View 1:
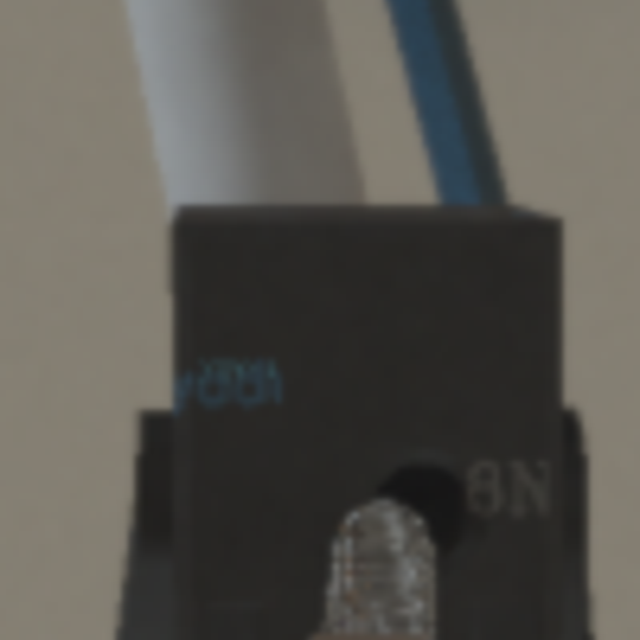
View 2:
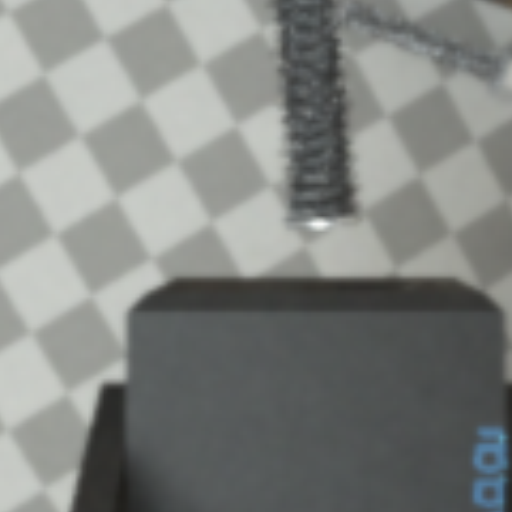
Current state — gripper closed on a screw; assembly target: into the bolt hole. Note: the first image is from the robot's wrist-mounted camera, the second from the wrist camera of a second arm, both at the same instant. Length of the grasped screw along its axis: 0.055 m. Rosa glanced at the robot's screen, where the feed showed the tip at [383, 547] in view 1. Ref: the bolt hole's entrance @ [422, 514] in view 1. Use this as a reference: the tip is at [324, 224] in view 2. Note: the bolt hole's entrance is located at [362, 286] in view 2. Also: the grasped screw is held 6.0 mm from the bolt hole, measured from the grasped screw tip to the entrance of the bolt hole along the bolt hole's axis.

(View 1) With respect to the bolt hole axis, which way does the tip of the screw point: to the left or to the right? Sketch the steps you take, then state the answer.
Tip at [383, 547]
20 mm back along its center line: [378, 612]
If it were straight, that would be at [401, 591]
The difference has a component of 21.9 px to the left
At about 13.15 px/mm, that's 21.9 / 13.15 = 1.7 mm
Its tail end leans asin(1.7 / 20) = 5° that way, so its tip points to the right
=> right
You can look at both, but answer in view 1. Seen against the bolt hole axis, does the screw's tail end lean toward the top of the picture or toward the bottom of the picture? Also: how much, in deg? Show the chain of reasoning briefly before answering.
Tip at [383, 547]
20 mm back along its center line: [378, 612]
If it were straight, that would be at [401, 591]
The difference has a component of 21.3 px toward the bottom of the picture
At about 12.93 px/mm, that's 21.3 / 12.93 = 1.6 mm
Its tail end leans asin(1.6 / 20) = 5° that way, so its tip points toward the top of the picture
=> down, 5 degrees
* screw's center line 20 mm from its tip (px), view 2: [306, 14]
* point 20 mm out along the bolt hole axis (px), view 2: [362, 79]
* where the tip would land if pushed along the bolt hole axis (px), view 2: [324, 287]
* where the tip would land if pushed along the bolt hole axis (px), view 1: [379, 535]
